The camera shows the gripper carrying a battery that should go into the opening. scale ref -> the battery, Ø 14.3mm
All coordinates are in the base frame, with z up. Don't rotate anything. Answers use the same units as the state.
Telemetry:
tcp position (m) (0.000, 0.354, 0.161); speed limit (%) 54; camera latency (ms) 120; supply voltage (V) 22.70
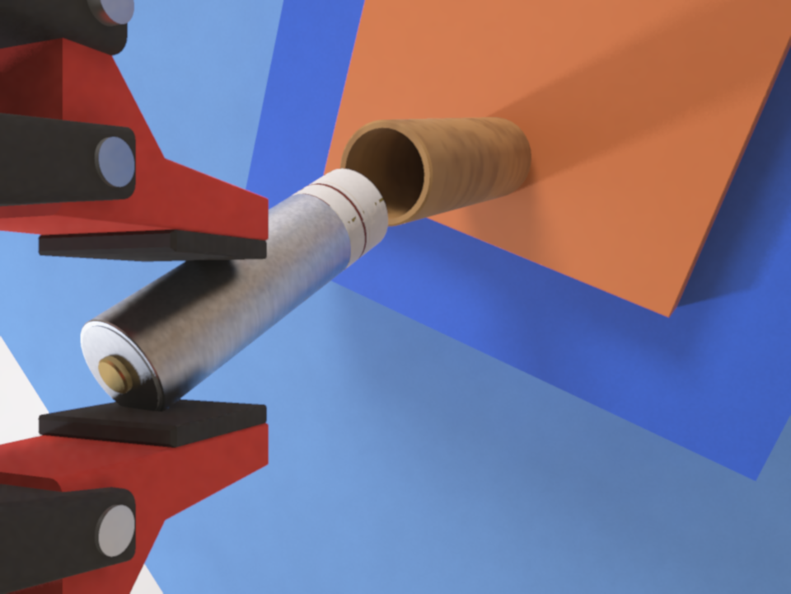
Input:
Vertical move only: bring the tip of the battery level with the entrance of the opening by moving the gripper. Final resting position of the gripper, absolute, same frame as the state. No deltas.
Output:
(0.000, 0.354, 0.150)
